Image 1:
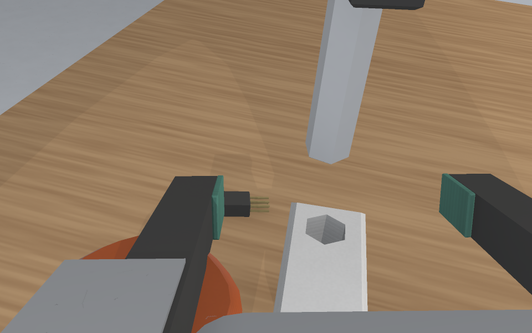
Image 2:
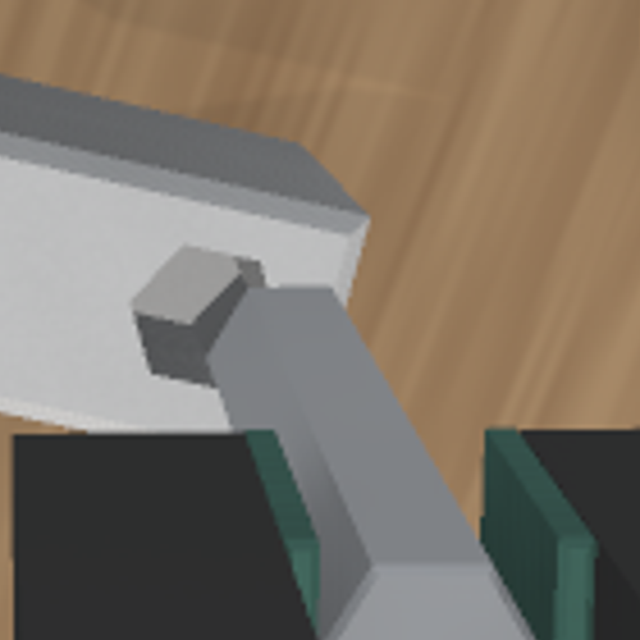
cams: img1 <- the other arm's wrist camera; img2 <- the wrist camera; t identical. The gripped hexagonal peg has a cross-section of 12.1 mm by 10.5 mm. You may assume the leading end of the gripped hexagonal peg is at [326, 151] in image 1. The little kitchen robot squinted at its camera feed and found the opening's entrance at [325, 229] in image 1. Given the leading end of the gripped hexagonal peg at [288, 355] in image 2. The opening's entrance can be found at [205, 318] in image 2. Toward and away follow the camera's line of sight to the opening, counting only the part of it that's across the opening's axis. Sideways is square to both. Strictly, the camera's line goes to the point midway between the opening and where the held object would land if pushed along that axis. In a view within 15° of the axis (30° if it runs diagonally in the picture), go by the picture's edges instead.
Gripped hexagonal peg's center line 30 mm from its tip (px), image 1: [346, 45]
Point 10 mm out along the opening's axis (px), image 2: [222, 347]
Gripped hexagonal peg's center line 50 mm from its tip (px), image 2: [384, 565]
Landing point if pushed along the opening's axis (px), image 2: [238, 279]
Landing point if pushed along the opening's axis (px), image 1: [313, 222]
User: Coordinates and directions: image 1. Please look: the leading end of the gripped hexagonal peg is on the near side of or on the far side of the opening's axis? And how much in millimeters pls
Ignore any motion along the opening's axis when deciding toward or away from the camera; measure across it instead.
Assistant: Far side, 2 mm
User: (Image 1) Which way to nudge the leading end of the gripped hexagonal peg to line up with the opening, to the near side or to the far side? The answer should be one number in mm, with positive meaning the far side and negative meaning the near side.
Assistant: -2
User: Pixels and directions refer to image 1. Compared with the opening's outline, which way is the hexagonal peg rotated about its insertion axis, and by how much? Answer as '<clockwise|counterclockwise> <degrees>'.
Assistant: counterclockwise 13.9
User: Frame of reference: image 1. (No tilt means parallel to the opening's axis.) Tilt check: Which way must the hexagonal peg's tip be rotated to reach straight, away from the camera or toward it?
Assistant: The tip must be rotated 3.0° toward the camera.
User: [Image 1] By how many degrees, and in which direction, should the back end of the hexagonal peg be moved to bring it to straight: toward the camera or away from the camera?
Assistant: 3.0°, away from the camera
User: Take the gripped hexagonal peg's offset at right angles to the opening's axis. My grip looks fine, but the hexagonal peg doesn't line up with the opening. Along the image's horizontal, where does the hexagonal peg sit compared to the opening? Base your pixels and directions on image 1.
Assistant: To the left of it.
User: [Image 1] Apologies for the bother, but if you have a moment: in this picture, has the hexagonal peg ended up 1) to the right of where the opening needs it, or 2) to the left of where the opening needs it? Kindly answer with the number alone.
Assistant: 2
